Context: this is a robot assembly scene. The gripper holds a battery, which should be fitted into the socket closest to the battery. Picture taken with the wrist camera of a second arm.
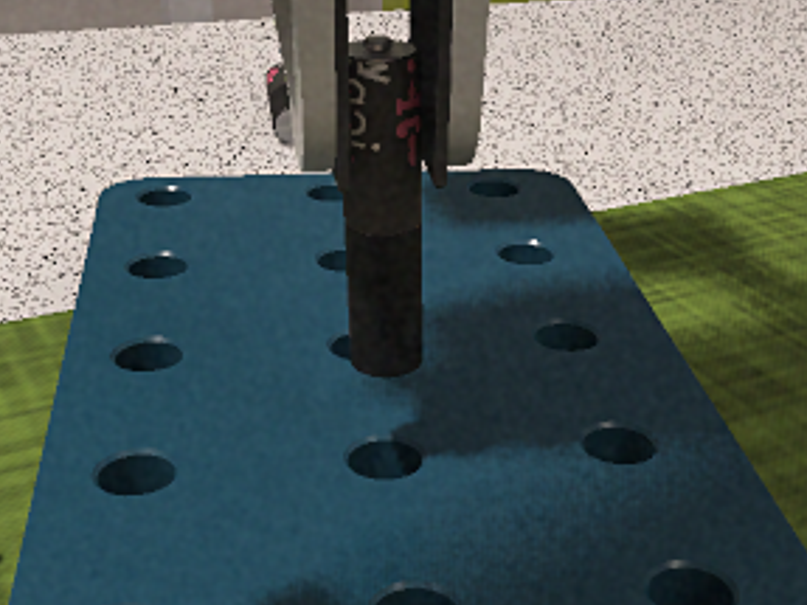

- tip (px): x=386, y=362
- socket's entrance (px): x=385, y=456
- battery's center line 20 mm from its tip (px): x=383, y=231
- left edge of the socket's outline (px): x=347, y=456
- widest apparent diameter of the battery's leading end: 69 px
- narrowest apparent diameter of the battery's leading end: 33 px
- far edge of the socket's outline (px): x=385, y=436
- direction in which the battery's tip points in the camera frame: [-0.02, 0.82, 0.57]
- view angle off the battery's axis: 62°
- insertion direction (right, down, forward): [-0.04, 0.82, 0.57]
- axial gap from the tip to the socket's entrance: 15 mm
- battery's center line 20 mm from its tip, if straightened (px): x=386, y=231
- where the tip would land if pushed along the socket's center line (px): x=387, y=449
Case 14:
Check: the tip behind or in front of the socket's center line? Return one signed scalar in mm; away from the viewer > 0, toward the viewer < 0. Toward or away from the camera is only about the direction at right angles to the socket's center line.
2
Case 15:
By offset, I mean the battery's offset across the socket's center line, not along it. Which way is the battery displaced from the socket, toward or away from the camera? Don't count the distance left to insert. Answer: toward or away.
away
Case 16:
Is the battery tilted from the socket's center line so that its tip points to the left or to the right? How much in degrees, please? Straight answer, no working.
right, 1°
